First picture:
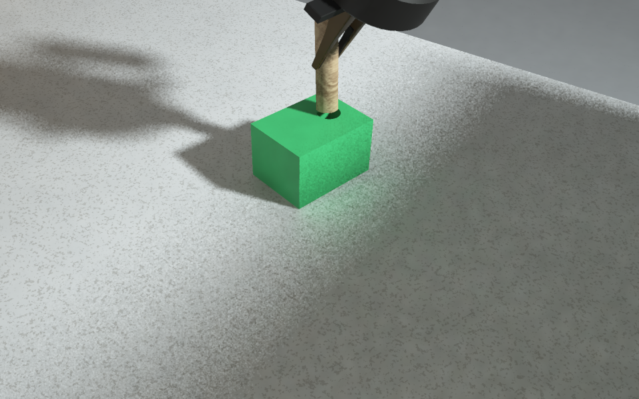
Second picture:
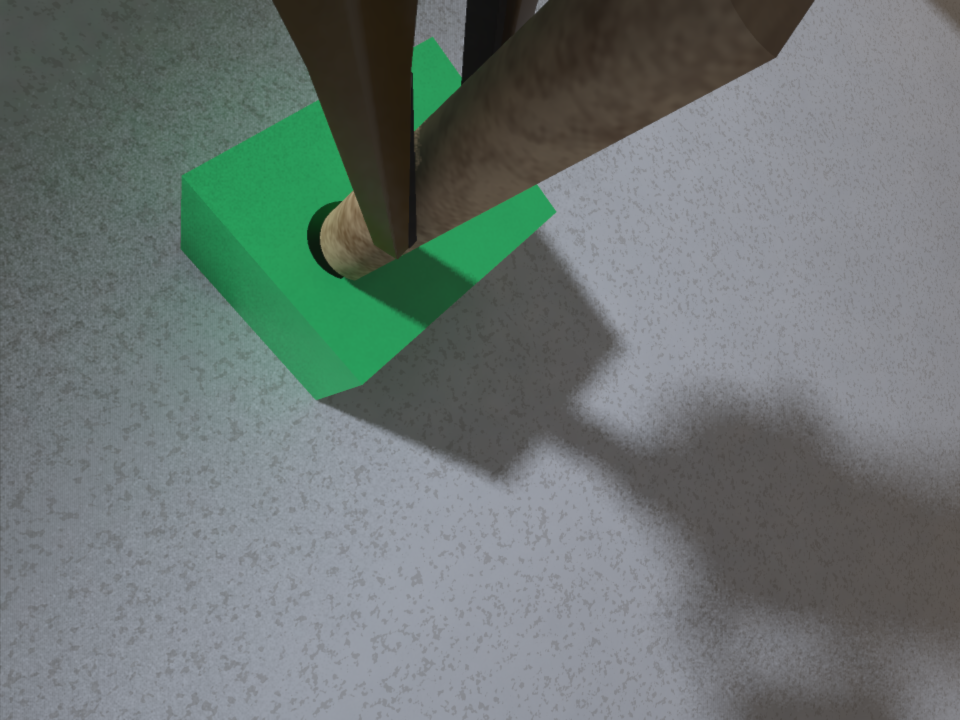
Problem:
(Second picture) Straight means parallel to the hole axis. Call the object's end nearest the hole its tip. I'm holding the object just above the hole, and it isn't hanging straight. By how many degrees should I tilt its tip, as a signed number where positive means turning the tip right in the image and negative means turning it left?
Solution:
2.6°
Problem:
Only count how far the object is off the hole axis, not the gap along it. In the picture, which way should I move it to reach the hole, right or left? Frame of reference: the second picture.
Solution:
left
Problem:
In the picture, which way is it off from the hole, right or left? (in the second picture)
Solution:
right
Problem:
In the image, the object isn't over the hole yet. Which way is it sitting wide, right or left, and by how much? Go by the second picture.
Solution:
Right, 1.4 mm
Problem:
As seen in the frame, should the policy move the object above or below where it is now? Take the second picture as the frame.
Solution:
Above
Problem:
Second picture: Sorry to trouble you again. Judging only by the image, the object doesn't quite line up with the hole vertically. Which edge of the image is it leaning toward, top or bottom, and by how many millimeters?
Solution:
Bottom, 1.3 mm
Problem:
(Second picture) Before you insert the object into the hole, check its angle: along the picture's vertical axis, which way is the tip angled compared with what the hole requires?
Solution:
Up
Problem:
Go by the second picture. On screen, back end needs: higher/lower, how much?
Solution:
Higher, 5.0°
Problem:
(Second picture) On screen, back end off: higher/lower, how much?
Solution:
Lower, 5.0°
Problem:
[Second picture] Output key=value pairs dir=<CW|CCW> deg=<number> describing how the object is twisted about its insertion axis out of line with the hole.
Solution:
dir=CCW deg=8.5
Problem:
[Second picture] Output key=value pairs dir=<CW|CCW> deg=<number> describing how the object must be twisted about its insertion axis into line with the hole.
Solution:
dir=CW deg=8.5
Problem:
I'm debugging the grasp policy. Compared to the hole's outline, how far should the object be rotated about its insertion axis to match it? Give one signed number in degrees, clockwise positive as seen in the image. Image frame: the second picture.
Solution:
8.5°
